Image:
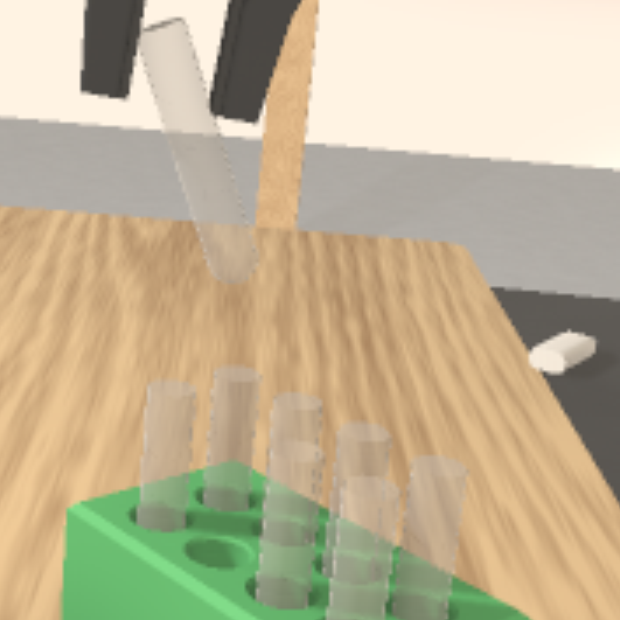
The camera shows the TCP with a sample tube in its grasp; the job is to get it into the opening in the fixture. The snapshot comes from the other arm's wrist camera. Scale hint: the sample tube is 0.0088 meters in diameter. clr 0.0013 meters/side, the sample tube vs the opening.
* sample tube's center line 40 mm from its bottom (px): (170, 63)
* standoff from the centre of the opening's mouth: 47.2 mm
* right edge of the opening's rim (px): (251, 555)
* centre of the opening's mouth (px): (219, 551)
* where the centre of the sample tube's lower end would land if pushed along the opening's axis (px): (217, 525)
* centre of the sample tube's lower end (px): (239, 281)

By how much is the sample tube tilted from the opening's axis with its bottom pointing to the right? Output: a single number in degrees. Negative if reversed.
21.5

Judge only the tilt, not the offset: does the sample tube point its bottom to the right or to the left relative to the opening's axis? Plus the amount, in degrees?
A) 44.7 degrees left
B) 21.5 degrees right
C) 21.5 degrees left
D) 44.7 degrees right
B
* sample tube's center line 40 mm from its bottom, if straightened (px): (260, 51)

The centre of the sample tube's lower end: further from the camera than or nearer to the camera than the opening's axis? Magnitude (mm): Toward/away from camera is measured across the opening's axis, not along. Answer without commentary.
further, 10.3 mm
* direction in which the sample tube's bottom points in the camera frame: [0.31, 0.91, 0.27]
